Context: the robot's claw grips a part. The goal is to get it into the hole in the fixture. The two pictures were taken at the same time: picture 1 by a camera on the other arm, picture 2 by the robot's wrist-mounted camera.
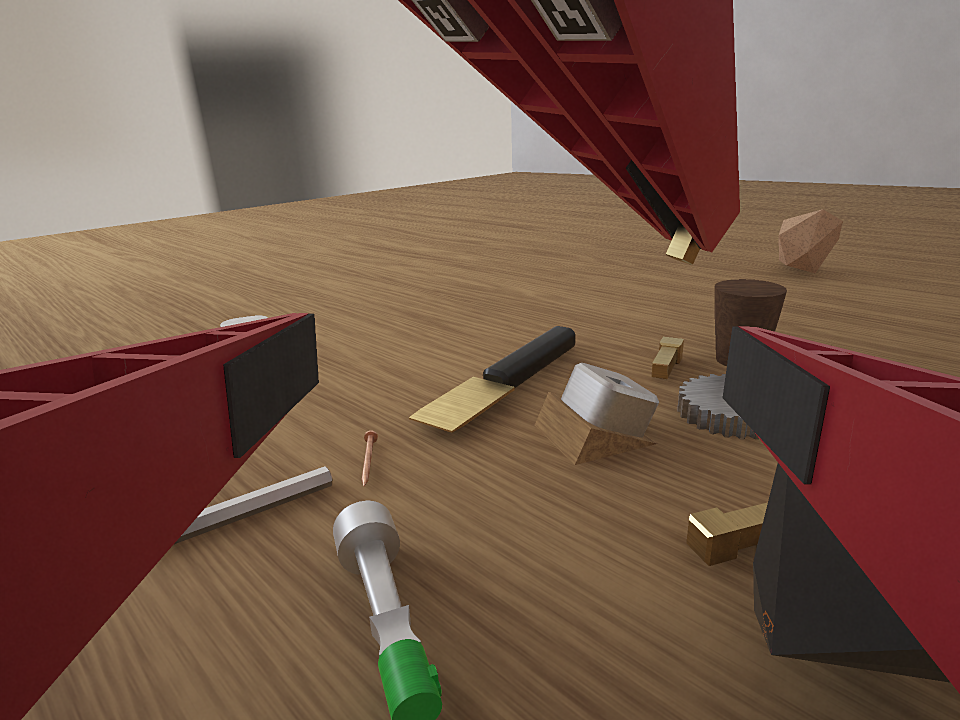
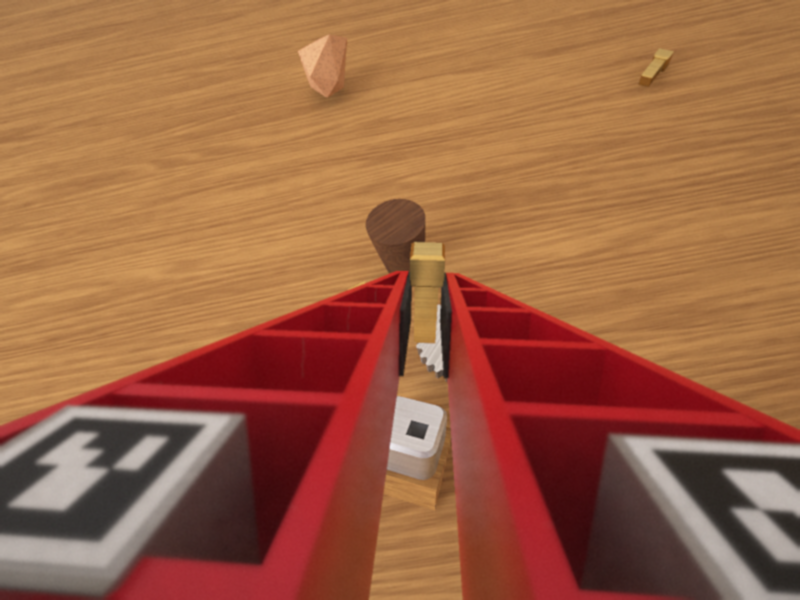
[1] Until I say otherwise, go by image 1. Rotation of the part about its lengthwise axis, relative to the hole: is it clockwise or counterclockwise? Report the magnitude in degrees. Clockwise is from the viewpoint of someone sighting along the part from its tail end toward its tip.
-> 15° counterclockwise
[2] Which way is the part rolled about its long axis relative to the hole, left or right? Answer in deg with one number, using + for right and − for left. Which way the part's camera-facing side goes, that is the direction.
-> +15
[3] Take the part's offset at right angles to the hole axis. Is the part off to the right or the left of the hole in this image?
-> The right
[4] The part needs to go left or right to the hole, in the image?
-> Left
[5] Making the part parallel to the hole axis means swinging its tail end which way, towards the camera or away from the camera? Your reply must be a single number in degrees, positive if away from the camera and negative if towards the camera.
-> 0
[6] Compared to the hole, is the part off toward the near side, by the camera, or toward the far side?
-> Toward the near side, 1 mm.
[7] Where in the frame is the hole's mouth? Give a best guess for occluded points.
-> (619, 381)
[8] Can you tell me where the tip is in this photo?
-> (678, 260)
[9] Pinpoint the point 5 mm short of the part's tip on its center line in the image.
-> (684, 247)
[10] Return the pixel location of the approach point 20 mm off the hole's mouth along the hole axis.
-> (640, 334)
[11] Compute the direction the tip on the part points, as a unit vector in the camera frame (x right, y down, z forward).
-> [-0.36, 0.91, 0.21]
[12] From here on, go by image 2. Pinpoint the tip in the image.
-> (424, 337)
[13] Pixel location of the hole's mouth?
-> (417, 429)
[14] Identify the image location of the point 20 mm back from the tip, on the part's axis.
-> (426, 290)
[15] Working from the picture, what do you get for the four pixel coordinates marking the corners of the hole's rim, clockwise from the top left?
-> (411, 420), (429, 424), (423, 439), (405, 434)
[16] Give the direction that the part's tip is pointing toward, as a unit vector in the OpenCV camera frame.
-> [0.01, 0.82, 0.57]
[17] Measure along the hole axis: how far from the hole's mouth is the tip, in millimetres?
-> 51 mm
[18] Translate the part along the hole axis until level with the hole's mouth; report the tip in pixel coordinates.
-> (421, 429)
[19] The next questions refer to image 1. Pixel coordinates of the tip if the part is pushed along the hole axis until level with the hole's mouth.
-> (623, 383)
